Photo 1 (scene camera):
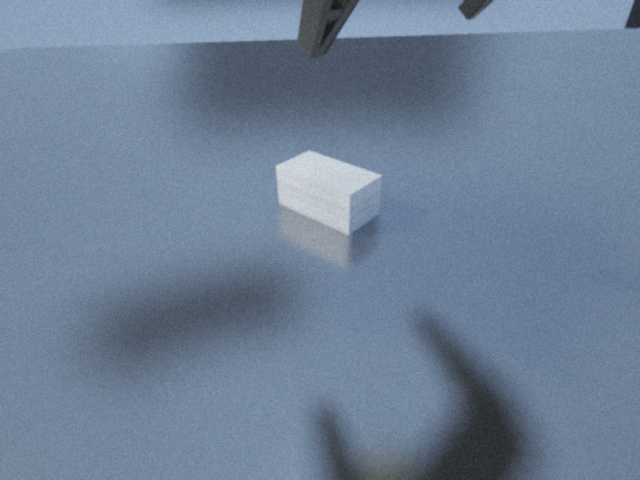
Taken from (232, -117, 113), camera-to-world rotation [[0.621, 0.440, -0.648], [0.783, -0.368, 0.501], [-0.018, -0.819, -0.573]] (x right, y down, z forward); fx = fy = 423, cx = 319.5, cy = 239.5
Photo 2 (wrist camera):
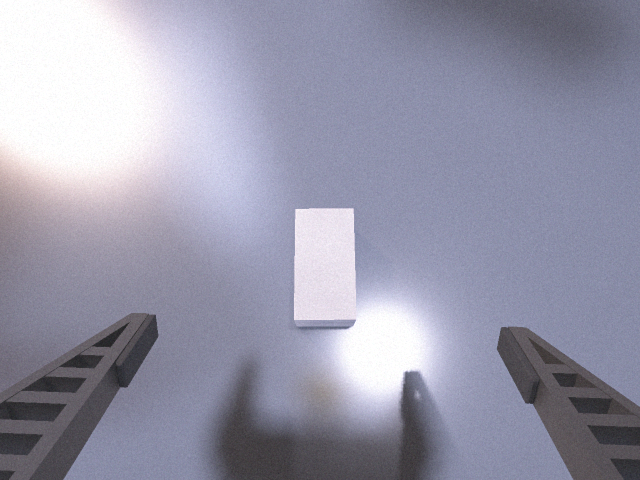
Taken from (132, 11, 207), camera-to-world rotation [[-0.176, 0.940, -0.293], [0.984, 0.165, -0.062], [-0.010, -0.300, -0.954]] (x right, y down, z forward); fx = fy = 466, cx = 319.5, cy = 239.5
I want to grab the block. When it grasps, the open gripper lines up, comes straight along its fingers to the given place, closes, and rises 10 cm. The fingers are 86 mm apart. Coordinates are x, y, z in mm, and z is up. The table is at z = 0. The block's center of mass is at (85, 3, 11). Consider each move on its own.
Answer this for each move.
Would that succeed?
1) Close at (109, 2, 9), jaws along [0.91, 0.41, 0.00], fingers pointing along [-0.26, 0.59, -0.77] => No.
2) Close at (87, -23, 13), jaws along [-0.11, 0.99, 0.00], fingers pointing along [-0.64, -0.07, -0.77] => Yes.
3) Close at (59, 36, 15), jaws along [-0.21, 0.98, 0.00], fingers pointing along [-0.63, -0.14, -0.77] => No.
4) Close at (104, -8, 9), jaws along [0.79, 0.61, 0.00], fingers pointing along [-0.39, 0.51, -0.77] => No.
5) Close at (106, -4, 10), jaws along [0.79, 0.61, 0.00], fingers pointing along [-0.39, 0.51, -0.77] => No.
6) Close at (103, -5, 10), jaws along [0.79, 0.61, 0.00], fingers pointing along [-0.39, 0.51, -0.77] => No.
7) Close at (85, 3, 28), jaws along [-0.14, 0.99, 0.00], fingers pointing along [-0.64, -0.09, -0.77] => No.
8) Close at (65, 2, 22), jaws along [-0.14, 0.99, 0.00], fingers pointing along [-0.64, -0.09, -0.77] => Yes.
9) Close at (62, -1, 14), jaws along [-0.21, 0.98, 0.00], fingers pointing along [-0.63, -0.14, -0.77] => Yes.
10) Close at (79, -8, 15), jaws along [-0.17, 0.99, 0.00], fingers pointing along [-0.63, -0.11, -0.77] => Yes.
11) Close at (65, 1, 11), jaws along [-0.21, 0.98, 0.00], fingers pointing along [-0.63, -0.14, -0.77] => Yes.
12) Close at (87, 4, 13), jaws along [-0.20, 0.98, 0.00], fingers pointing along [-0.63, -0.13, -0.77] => Yes.
